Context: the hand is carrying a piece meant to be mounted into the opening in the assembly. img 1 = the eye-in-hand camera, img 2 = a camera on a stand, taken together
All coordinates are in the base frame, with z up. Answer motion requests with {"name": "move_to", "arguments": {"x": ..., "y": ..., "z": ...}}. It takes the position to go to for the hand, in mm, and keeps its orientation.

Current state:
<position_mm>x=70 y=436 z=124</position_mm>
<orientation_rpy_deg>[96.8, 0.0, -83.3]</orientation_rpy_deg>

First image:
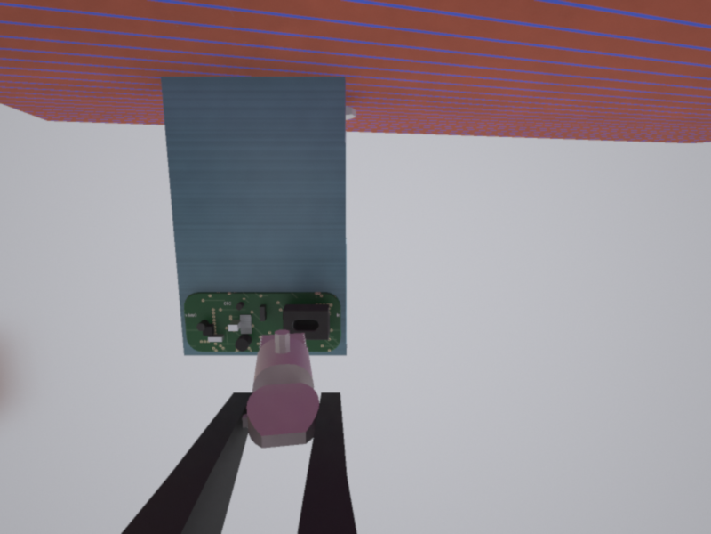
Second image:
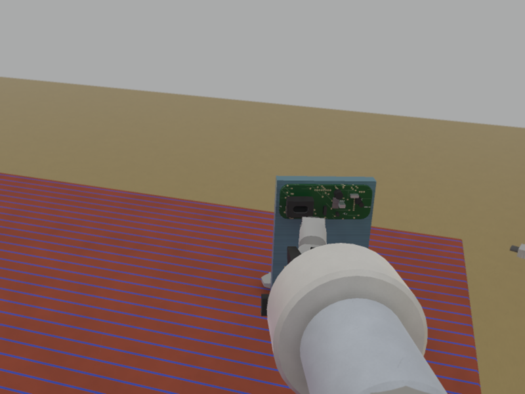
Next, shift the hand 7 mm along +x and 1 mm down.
{"name": "move_to", "arguments": {"x": 77, "y": 436, "z": 123}}
